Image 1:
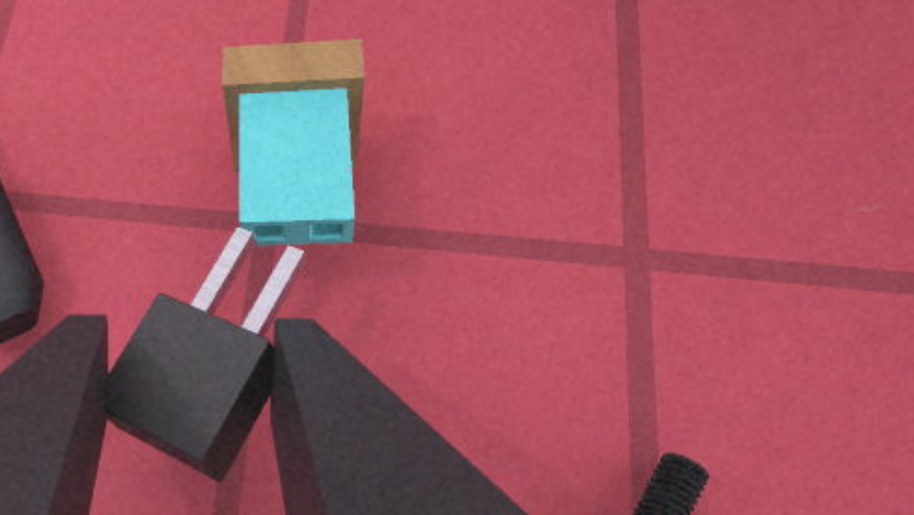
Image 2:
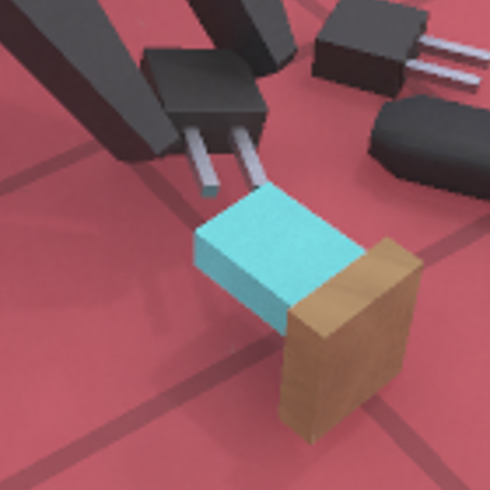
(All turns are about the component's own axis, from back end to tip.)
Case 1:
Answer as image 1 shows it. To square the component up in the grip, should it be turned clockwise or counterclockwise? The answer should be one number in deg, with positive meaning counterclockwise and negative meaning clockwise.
-20
